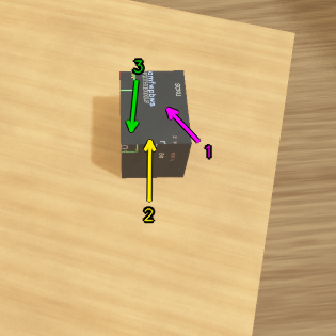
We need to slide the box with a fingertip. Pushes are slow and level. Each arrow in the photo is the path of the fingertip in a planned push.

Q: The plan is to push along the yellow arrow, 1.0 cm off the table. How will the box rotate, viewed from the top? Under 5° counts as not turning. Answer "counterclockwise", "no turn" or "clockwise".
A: no turn

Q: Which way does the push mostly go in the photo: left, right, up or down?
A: up

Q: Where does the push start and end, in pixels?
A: From (149, 200) to (150, 141)
